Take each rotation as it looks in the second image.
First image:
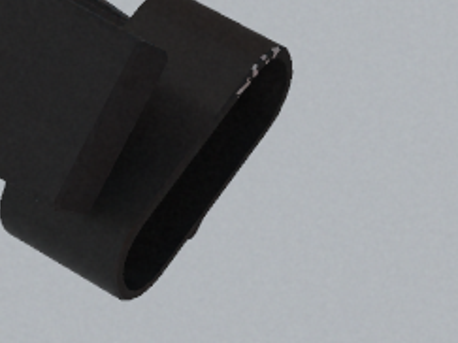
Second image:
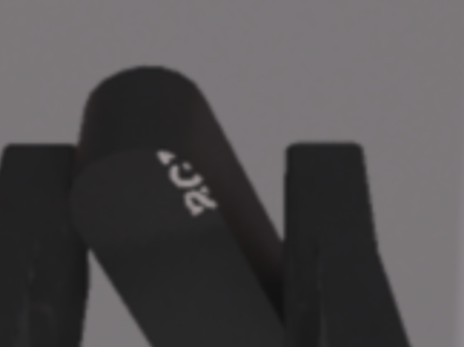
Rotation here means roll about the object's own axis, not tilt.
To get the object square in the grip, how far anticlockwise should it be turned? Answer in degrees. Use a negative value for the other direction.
-24
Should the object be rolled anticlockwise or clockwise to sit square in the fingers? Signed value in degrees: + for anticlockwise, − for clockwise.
-24
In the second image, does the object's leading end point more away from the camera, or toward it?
away
